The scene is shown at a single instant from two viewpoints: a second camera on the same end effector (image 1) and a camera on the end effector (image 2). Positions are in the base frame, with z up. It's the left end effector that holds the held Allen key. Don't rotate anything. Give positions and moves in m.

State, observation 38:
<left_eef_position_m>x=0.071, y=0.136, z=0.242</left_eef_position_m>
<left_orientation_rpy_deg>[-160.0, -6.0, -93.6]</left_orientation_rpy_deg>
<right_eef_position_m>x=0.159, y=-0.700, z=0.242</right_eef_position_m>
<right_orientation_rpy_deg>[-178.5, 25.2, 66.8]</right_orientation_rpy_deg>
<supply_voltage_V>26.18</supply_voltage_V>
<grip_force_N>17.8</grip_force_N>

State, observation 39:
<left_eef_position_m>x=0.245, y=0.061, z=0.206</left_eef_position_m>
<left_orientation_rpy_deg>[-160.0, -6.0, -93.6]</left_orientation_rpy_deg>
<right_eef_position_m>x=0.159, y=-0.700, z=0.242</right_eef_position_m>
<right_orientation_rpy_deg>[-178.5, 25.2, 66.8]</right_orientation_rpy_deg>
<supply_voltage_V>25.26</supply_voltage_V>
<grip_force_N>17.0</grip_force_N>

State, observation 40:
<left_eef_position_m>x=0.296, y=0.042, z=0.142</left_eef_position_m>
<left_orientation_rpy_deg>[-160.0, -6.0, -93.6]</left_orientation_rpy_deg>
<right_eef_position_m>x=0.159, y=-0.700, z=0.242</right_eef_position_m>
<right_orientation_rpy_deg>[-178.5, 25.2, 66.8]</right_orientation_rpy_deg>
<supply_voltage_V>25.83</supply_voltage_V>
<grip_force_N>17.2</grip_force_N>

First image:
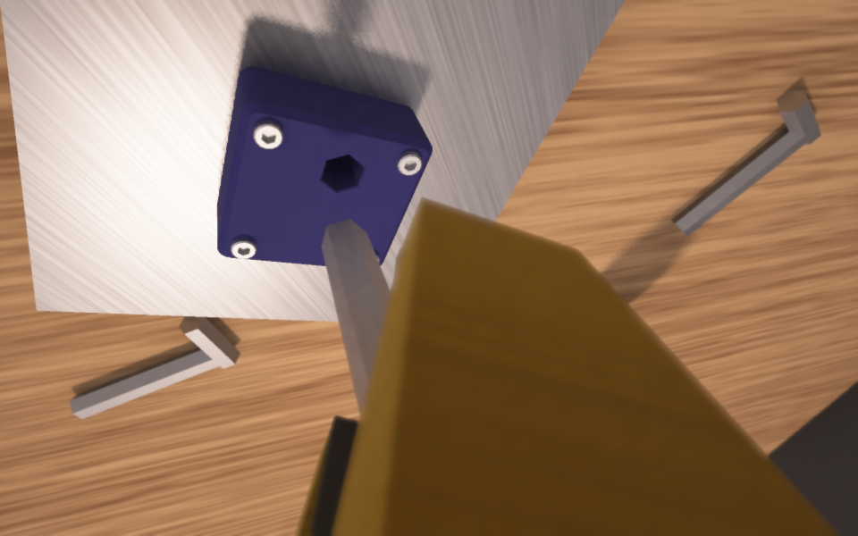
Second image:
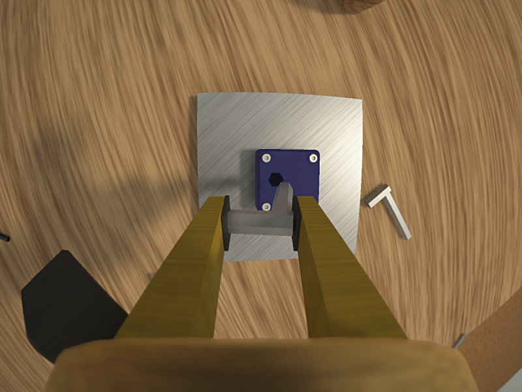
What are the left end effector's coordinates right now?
x=0.296, y=0.042, z=0.142
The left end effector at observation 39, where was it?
x=0.245, y=0.061, z=0.206
